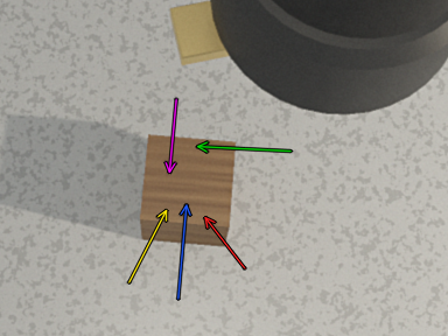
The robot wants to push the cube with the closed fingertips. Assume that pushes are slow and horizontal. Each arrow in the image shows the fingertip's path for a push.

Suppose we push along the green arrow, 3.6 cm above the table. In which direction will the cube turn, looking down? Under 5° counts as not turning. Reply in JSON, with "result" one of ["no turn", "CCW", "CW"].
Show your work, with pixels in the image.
The push goes from (291, 151) to (197, 146).
In the image, it goes mostly left.
The center of mass is at (187, 192). Projected to the push's height, it's at (188, 185).
The push's line passes above the center of mass.
Pushing left, above the center of mass, turns it counterclockwise.
Answer: {"result": "CCW"}
